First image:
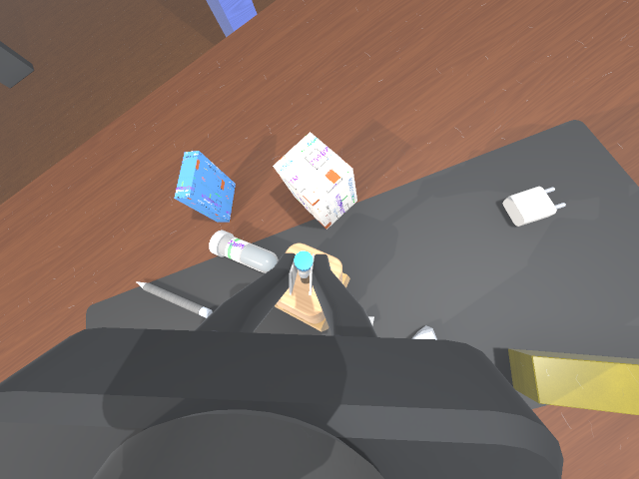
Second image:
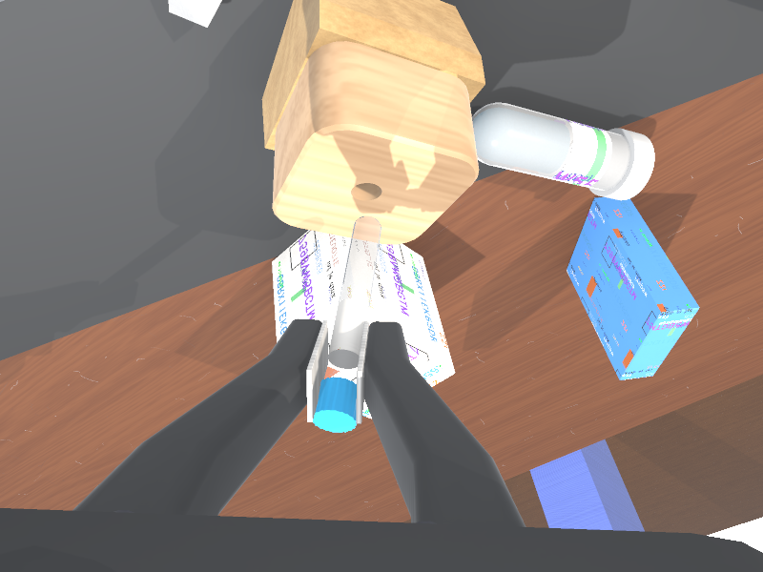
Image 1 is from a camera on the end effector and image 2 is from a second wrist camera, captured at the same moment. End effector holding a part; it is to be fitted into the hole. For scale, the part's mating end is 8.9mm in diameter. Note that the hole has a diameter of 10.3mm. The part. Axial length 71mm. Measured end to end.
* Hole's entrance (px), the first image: (306, 278)
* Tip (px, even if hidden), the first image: (304, 273)
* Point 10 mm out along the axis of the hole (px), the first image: (304, 274)
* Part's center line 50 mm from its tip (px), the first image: (303, 265)
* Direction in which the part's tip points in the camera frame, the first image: [-0.06, 0.24, 0.97]
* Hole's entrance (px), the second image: (366, 192)
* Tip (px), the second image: (367, 225)
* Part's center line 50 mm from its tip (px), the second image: (345, 352)
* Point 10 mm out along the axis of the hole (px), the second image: (367, 217)
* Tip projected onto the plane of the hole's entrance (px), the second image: (366, 191)
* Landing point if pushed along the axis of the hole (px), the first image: (306, 278)
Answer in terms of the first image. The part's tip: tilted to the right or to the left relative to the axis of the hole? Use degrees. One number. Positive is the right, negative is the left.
-2
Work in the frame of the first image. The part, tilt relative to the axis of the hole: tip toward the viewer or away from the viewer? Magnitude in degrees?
Away, 18 degrees
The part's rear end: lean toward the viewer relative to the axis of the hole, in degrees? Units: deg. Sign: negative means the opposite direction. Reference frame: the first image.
18
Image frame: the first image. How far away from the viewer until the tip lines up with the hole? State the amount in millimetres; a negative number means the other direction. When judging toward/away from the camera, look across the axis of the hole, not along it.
0
